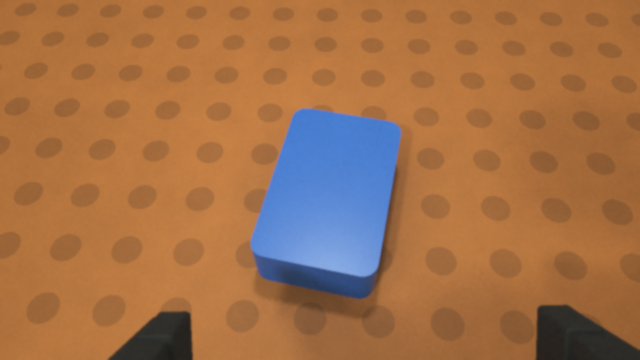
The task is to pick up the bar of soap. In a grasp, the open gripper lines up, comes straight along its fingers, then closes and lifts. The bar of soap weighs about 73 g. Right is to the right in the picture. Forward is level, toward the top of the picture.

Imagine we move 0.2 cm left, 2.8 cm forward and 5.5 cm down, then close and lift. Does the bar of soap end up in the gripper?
No

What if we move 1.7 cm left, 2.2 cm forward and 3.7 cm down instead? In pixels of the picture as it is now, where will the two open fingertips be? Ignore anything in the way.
[178, 314] and [431, 310]
